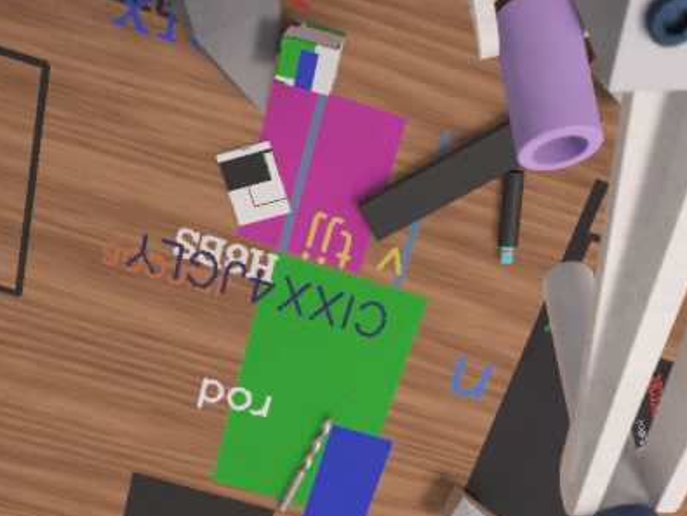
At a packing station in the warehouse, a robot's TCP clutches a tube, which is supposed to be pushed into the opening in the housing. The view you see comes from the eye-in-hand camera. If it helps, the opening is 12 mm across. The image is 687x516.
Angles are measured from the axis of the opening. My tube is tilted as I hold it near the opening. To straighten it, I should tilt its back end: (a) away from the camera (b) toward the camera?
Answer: a
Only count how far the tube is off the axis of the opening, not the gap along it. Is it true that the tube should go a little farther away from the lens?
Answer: No
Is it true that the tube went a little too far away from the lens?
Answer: Yes
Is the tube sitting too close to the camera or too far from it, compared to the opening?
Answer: Too far
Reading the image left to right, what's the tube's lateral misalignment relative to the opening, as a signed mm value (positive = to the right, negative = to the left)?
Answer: -3.7 mm
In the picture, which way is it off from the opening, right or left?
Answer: left
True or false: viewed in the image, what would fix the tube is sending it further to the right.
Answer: True
